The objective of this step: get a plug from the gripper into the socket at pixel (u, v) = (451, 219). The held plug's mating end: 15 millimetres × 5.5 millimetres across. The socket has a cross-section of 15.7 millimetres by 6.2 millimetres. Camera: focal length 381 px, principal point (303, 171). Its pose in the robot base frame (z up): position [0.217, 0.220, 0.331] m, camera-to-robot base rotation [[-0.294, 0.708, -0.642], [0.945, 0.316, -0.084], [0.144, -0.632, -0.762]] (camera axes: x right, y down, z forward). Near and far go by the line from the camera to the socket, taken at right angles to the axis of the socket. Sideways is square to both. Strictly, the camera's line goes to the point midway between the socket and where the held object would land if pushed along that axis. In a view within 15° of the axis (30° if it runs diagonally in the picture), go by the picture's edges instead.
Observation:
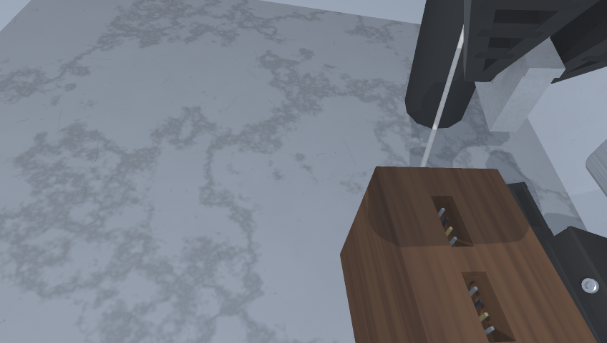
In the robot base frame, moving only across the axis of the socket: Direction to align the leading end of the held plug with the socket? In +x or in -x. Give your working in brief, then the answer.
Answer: Move right ≈ 6.6 mm, along [0.37, 0.93, 0.03]
Move away from the camera ≈ -7.8 mm, along [-0.93, 0.37, -0.02]
x: 6.6 × 0.37 + -7.8 × -0.93 = 9.7 mm
Answer: +x

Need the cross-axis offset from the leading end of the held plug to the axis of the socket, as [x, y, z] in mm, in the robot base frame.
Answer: [9.6, 3.3, 0.4]

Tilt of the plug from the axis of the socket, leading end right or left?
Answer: right

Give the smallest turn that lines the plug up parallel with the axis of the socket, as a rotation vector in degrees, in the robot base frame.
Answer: [-5, -9, 0]

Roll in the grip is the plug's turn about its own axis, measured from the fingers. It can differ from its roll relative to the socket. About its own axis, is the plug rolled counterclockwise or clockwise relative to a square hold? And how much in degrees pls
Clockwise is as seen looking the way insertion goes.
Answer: 0 deg

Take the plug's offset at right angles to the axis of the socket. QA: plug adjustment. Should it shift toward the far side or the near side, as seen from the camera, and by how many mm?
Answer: Near side, 7.8 mm

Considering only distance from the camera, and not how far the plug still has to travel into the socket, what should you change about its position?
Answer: Move it closer to the camera

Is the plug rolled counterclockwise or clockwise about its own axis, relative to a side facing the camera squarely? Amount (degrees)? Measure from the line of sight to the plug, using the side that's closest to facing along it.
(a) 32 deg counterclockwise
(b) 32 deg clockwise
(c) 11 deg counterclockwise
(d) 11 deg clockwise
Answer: a

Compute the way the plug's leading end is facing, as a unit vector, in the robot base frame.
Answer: [-0.13, 0.11, -0.99]

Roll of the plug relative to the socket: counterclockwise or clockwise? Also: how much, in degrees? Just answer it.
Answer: 8 deg clockwise

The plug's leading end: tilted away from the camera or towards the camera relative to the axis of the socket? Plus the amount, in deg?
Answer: 11 deg away

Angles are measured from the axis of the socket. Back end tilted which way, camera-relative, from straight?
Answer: Toward the camera.

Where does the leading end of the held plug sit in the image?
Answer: (493, 106)

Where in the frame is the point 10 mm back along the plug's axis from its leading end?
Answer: (514, 70)

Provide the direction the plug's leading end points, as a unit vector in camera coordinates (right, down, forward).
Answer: [0.00, 0.57, 0.82]

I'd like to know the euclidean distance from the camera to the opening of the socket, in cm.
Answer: 10.6 cm

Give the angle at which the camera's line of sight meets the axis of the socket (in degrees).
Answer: 45

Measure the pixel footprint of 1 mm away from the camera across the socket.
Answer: 2.8

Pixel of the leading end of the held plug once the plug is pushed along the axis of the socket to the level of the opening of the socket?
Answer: (440, 189)

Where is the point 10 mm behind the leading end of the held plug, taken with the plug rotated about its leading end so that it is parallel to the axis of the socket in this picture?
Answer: (518, 67)

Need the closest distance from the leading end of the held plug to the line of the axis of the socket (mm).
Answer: 10.2
